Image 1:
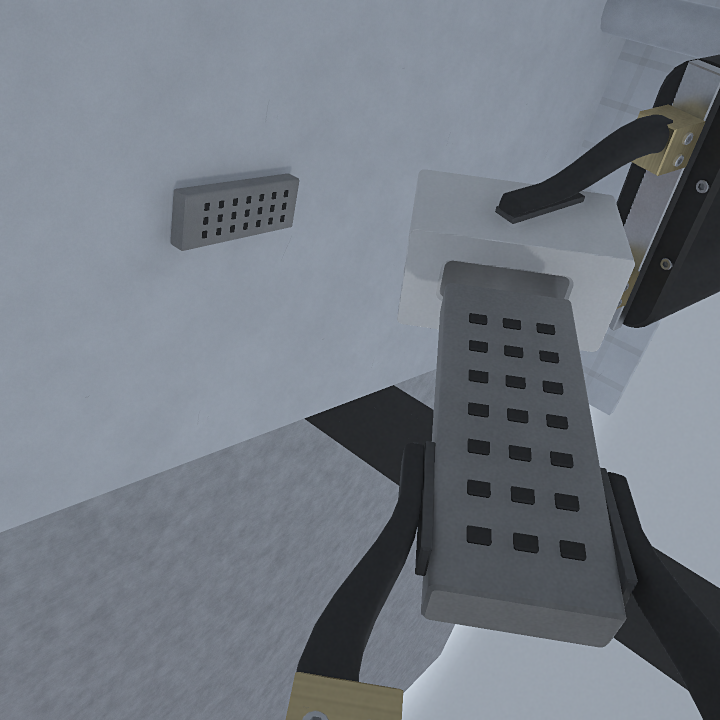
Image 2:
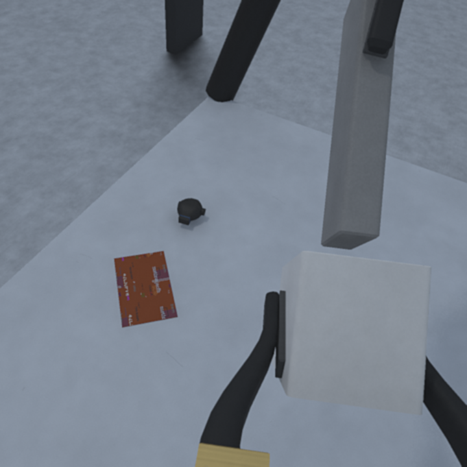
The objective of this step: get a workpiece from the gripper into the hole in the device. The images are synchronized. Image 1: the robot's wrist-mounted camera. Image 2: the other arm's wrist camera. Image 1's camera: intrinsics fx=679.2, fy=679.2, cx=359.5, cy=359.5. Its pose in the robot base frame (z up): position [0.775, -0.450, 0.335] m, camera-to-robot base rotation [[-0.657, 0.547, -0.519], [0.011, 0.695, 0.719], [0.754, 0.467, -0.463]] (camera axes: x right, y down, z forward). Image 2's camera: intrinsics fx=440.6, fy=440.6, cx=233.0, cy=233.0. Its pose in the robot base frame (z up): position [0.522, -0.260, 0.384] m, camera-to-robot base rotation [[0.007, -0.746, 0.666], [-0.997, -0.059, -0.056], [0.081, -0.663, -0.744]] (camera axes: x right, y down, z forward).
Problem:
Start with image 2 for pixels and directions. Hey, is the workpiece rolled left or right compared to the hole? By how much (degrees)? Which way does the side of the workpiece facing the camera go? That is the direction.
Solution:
0°
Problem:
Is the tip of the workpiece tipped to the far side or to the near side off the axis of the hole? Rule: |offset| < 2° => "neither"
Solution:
neither
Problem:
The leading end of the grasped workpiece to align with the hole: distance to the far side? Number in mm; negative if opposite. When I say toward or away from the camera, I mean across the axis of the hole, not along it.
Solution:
0.0
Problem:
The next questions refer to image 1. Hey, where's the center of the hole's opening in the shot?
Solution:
(503,289)
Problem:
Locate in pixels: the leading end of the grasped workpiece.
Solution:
(504,307)
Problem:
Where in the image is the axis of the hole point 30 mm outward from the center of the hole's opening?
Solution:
(506,350)
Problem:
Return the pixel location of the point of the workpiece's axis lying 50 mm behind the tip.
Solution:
(510,425)
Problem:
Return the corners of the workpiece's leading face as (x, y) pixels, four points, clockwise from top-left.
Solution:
(448,283), (569,300), (558,330), (442,313)
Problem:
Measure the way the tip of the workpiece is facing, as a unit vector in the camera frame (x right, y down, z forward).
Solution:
[0.13, -0.66, 0.74]
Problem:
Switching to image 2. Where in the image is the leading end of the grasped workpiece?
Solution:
(346,242)
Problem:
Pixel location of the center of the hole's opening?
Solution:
(344,267)
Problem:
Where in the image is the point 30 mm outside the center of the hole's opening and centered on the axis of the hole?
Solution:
(351,188)
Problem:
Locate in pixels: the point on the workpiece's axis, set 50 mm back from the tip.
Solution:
(358,114)
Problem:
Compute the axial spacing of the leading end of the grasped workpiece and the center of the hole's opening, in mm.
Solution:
9.4 mm
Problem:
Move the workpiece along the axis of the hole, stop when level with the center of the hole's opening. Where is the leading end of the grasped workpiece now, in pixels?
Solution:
(344,267)
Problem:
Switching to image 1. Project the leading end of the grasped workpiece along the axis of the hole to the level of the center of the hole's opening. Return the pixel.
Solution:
(503,289)
